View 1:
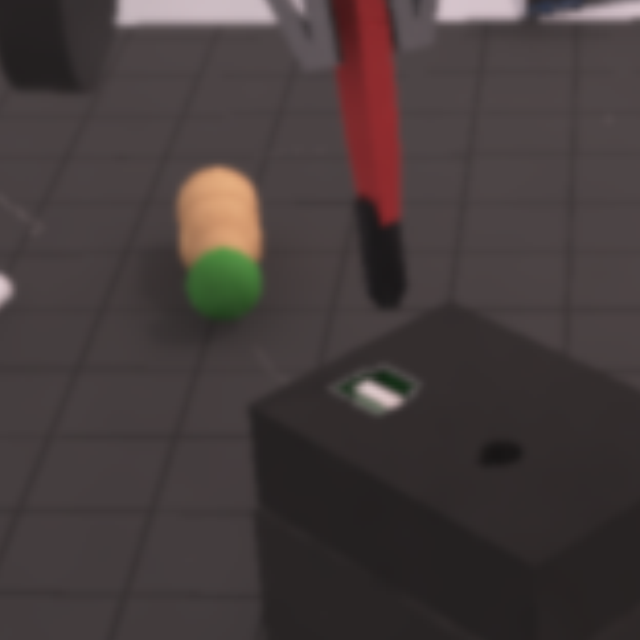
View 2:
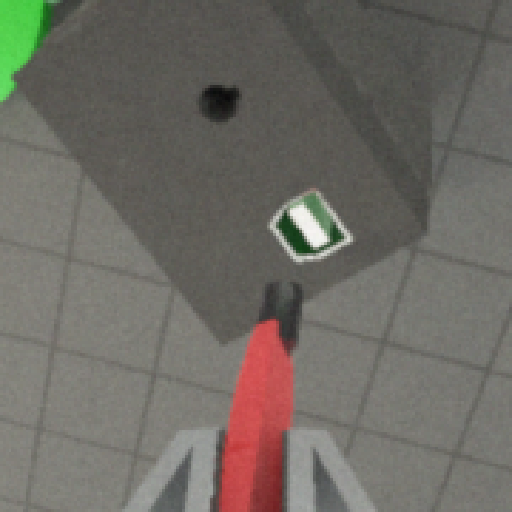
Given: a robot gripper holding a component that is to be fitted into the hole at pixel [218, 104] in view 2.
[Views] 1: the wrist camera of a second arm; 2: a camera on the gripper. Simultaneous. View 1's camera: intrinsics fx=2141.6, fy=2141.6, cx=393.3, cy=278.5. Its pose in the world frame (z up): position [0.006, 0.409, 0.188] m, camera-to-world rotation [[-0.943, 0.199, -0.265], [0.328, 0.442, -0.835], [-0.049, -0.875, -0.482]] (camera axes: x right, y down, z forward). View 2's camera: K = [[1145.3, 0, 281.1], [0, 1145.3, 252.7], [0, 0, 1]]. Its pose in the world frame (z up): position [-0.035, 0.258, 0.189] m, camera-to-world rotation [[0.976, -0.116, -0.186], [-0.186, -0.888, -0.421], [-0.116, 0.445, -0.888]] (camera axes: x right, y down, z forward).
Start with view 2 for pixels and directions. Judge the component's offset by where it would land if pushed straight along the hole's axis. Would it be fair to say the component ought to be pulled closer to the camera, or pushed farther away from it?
pulled

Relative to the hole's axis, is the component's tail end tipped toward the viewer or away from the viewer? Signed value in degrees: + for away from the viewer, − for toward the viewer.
1

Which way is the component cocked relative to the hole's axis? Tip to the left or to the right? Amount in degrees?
Left, 3°

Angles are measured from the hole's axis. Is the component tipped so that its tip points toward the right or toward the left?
Its tip points toward the left.
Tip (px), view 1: (391, 306)
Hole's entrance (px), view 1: (501, 452)
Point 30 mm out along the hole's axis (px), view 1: (494, 224)
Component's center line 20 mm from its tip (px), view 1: (374, 157)
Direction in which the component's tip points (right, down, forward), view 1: [0.10, 0.89, 0.45]
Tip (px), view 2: (281, 286)
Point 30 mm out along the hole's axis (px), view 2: (171, 197)
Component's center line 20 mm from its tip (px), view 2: (268, 373)
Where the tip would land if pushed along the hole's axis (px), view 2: (288, 255)
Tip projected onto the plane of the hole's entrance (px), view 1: (394, 368)
